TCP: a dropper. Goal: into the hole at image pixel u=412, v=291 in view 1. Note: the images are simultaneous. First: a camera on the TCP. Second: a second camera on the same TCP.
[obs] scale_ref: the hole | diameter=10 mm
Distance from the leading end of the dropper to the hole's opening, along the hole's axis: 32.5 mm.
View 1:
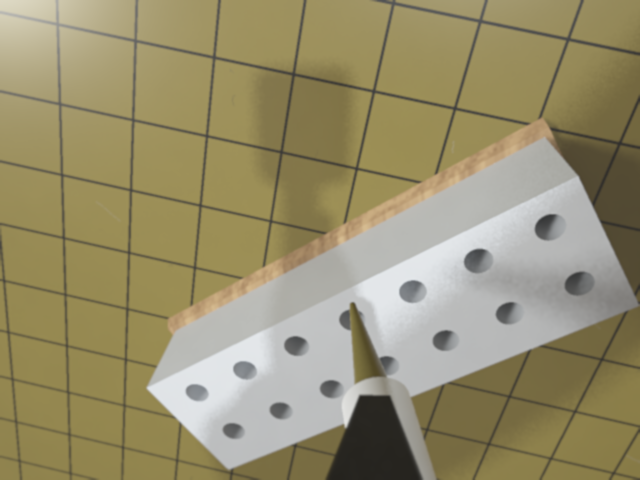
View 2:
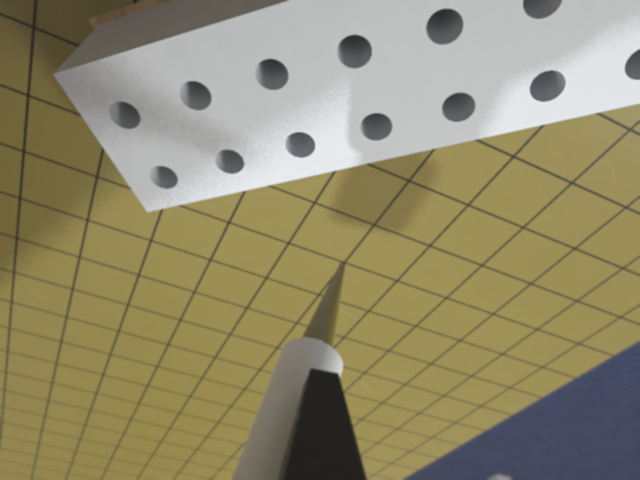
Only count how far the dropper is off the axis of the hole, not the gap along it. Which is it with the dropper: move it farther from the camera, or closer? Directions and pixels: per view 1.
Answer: Move it farther from the camera, 17.9 mm.
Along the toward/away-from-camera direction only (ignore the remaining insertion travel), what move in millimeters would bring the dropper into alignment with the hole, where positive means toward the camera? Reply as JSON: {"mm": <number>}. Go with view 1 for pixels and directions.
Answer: {"mm": -17.9}
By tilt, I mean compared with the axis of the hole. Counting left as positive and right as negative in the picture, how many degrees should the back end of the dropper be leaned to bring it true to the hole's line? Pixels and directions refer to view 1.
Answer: 10°
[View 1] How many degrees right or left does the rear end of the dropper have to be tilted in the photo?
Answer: 10° left.
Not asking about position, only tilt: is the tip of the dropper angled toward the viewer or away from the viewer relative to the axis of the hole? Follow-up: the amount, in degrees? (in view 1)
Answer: Toward, 3 deg
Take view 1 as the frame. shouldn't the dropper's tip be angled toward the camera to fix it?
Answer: no
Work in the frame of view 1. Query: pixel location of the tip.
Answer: [352, 304]
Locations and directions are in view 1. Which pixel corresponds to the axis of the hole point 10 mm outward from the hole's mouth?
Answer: [414, 308]
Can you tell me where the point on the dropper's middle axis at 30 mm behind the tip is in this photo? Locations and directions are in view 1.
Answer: [370, 378]
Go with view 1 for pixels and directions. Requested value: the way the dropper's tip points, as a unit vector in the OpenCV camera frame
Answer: [-0.10, -0.50, 0.86]
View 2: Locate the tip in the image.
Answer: [342, 264]
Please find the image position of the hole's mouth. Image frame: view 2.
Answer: [300, 145]
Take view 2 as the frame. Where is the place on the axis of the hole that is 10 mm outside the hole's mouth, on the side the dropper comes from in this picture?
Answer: [297, 162]
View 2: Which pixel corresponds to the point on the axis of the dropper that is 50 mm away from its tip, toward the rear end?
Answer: [298, 399]
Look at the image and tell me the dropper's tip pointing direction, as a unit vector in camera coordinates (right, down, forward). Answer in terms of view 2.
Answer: [0.24, -0.60, 0.76]
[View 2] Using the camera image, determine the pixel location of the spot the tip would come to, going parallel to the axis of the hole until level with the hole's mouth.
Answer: [346, 198]
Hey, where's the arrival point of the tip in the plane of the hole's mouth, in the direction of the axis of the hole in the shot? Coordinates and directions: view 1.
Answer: [355, 249]
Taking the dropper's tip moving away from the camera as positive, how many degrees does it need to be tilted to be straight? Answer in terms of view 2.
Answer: -4°
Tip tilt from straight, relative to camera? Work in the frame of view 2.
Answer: 4° away from the camera.
